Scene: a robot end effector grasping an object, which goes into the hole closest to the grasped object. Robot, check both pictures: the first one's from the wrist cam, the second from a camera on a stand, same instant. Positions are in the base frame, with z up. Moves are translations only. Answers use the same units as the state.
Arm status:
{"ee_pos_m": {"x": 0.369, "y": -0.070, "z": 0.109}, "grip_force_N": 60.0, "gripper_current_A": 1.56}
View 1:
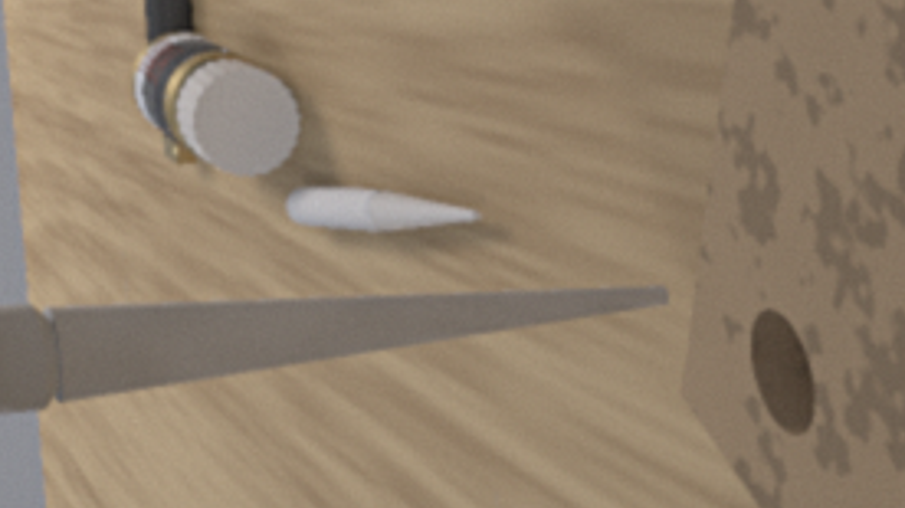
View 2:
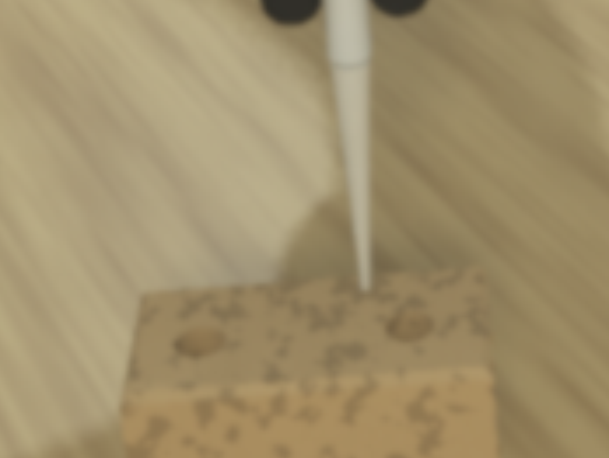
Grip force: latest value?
60.0 N
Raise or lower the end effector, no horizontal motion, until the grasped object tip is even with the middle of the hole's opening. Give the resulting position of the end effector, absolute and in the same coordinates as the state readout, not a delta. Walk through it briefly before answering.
Now at {"x": 0.369, "y": -0.070, "z": 0.109}
Move by {"x": 0.000, "y": 0.000, "z": -0.008}
x: 0.369 + 0.000 = 0.369
y: -0.070 + 0.000 = -0.070
z: 0.109 - 0.008 = 0.101
Answer: {"x": 0.369, "y": -0.070, "z": 0.101}
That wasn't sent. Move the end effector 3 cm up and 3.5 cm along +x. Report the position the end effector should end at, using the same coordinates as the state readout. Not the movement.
{"x": 0.404, "y": -0.070, "z": 0.139}
